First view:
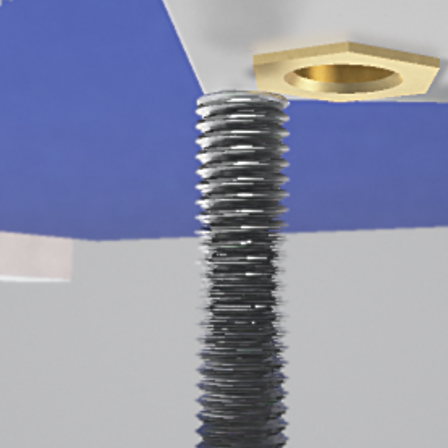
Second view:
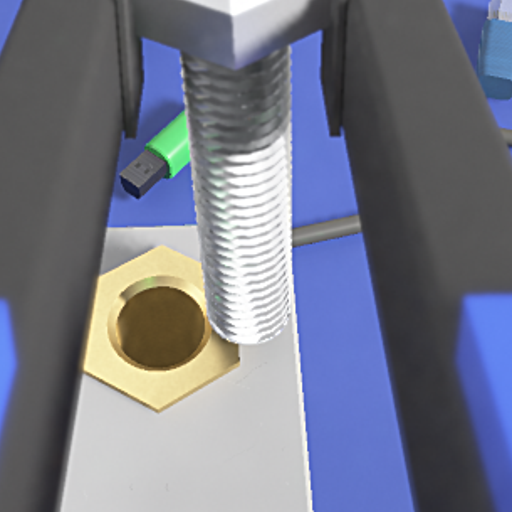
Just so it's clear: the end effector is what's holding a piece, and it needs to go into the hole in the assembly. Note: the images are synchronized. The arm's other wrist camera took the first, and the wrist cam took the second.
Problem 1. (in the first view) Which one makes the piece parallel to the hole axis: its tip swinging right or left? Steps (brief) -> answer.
Tip at (242, 99)
50 mm back along its center line: (242, 397)
If it were straight, that would be at (231, 398)
The difference has a component of 9.9 px right
At about 6.01 px/mm, that's 9.9 / 6.01 = 1.6 mm
Its tail end leans asin(1.6 / 50) = 2° that way, so its tip points left
=> Right
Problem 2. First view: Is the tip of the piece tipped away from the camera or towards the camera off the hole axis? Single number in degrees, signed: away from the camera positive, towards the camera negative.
-2
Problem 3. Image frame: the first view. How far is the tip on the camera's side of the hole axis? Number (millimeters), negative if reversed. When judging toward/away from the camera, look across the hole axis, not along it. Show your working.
The first view: tip at (242, 99), hole at (343, 79)
The second view: tip at (248, 308), hole at (159, 321)
Let g be the gap along the axis, d the offset away from the first view's camera, and s the offset to the right in the first view
s ≈ -16.7 mm
In the first view it looks 3.4 mm out along the axis: 0.97 g + 0.24 d + 0.01 s = 3.4
In the second view it looks 0.1 mm out along the axis: 0.5 g + 0.86 d + 0.12 s = 0.1
Solving: g = 3.6 mm, d = 0.4 mm
=> -0.4
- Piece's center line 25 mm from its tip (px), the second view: (244, 226)
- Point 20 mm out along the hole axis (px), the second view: (153, 262)
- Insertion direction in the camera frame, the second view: [0.01, 0.72, 0.70]
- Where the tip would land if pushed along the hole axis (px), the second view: (248, 318)
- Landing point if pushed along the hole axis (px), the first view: (243, 77)
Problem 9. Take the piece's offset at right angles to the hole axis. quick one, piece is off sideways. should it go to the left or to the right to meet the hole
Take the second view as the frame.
to the left
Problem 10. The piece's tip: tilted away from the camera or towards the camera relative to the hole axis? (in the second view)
Towards
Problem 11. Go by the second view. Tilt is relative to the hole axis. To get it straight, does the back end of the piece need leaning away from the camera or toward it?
Toward the camera
